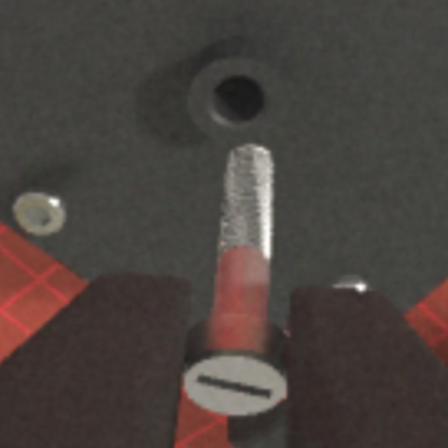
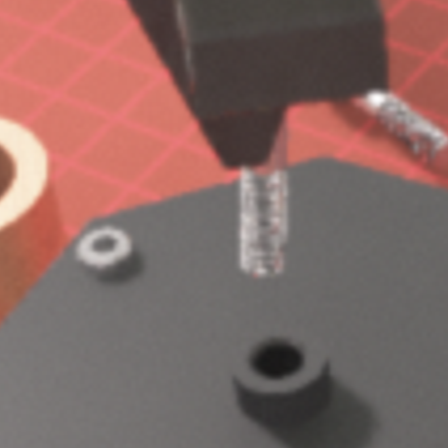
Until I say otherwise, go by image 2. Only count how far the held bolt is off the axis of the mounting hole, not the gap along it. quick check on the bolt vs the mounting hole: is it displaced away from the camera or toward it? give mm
away from the camera, 2 mm
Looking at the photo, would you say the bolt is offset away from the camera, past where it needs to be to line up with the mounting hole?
Yes
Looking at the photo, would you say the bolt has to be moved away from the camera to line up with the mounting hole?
No
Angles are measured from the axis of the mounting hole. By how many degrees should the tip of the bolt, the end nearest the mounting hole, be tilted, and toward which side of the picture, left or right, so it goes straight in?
9° to the right
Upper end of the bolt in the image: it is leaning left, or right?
right
